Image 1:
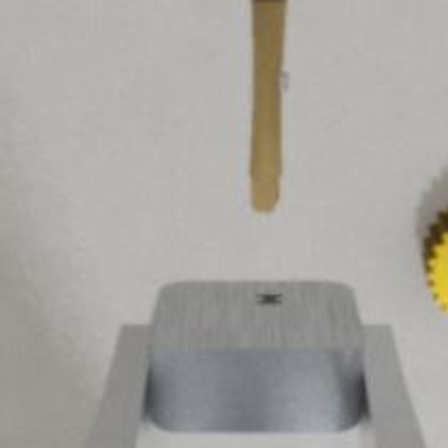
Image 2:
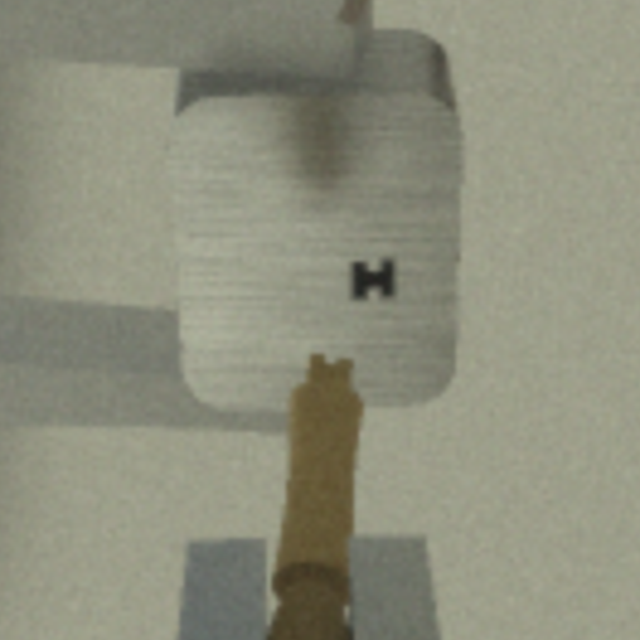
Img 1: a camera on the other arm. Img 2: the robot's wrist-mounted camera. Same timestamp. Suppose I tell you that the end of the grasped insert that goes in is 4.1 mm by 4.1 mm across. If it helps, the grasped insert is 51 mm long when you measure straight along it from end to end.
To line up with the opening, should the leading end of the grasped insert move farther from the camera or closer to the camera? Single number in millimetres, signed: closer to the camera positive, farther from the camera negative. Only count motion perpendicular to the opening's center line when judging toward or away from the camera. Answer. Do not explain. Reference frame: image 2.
-1.2

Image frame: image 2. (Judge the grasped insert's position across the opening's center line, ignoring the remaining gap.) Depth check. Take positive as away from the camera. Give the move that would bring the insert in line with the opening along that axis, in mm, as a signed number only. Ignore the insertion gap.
+1.2
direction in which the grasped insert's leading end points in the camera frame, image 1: [-0.01, 0.88, 0.47]
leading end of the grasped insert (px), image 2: (328, 367)

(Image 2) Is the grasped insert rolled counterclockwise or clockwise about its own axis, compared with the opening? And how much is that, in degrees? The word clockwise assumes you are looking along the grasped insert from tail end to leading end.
Hard to tell from this view: probably between 26° clockwise and 3° counterclockwise. A closer look or another angle would help.
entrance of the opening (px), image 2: (373, 280)
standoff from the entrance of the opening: 18.8 mm
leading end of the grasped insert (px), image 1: (265, 209)
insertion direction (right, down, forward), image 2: [-0.03, -0.59, 0.80]

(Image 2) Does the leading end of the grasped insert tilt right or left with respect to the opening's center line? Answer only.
right

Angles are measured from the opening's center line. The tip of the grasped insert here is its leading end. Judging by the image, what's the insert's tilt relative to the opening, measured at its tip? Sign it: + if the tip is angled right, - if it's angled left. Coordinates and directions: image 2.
3°
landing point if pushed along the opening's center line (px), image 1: (264, 310)
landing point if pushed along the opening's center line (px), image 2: (324, 272)
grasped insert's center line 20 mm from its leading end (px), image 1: (267, 91)
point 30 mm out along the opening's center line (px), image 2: (386, 439)
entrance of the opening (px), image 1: (269, 299)
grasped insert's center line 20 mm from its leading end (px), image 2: (320, 489)
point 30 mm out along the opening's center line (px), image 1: (270, 136)

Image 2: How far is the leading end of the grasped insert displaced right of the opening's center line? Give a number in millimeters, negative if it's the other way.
-5.1

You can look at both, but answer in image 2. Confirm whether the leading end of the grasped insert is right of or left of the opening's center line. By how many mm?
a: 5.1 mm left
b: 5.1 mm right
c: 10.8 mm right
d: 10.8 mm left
a
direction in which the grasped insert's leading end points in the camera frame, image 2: [0.03, -0.60, 0.80]
